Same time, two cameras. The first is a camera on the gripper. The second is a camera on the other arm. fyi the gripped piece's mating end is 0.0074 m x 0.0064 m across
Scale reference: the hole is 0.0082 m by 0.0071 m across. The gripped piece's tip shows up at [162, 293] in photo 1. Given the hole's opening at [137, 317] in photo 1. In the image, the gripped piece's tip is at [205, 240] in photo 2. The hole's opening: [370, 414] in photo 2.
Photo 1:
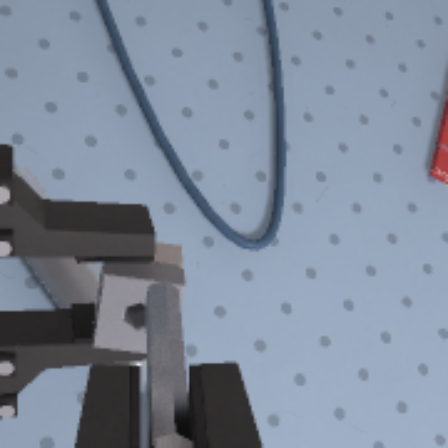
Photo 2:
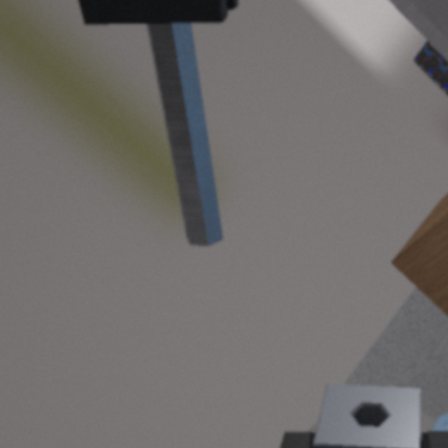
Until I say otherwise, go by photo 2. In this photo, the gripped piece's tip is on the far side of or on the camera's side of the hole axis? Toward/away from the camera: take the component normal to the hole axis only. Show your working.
Photo 2: tip at [205, 240], hole at [370, 414]
Photo 1: tip at [162, 293], hole at [137, 317]
Let g be the gap along the axis, d the offset away from photo 2's camera, and s the offset to the right in photo 2
s ≈ -31.0 mm
In photo 2 it looks 33.0 mm out along the axis: 0.76 g + 0.64 d + 0.1 s = 33.0
In photo 1 it looks 5.1 mm across the axis (right is positive): 1.0 d + 0.07 s = 5.1
Solving: g = 41.4 mm, d = 7.3 mm
So: Far side
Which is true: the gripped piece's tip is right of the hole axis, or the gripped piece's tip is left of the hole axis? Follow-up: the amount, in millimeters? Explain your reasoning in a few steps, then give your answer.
Tip at [205, 240], hole at [370, 414]
Gap along the axis ≈ 41.2 mm
Pushed straight in, it lands at [232, 406]
Its miss has a component of 136.4 px left
Scale that way ≈ 4.4 px/mm
Offset = 136.4 / 4.4 = 31.0 mm
So: Left, 31.0 mm
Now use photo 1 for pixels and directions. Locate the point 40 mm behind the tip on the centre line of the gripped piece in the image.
[168, 414]
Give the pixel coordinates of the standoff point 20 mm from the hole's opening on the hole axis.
[138, 360]
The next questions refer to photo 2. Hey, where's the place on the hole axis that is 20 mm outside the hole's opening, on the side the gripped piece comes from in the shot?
[370, 340]
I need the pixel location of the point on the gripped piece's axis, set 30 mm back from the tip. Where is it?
[176, 67]
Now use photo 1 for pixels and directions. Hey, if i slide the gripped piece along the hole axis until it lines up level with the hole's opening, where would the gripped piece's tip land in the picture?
[157, 210]
